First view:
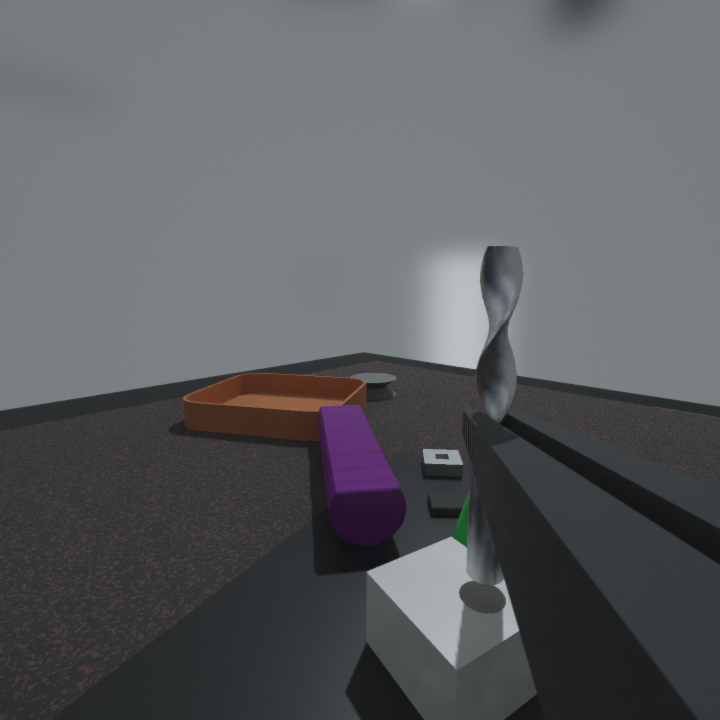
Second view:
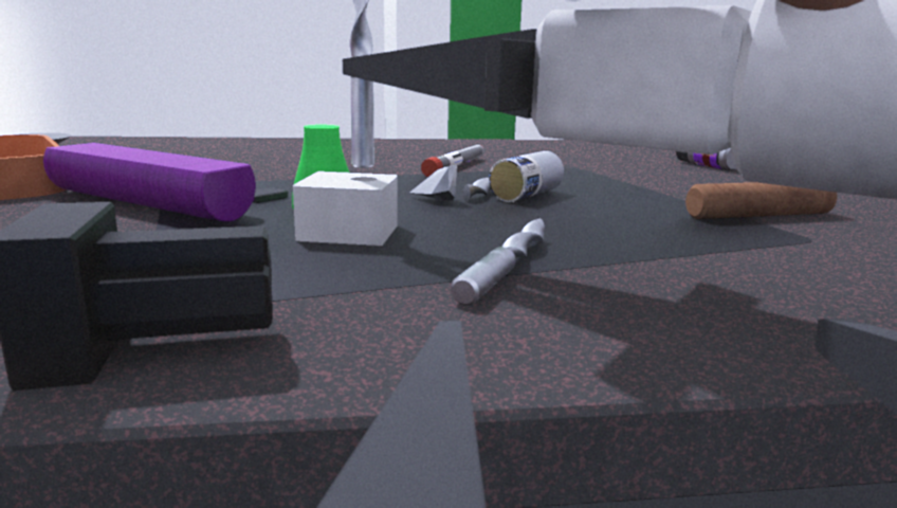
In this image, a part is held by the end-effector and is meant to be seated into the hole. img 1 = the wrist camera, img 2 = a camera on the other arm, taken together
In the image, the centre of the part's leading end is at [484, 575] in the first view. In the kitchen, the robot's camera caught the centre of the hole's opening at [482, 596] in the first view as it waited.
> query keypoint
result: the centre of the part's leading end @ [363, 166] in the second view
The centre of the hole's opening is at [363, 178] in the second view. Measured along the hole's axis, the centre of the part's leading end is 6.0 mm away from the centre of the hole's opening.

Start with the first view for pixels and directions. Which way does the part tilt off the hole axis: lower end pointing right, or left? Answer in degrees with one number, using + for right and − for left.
0.0
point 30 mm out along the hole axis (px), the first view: [487, 502]
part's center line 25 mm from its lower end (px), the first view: [489, 497]
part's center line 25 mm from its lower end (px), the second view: [362, 113]
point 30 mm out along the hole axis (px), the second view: [362, 115]
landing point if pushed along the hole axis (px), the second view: [363, 178]
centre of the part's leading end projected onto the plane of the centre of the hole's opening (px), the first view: [483, 593]
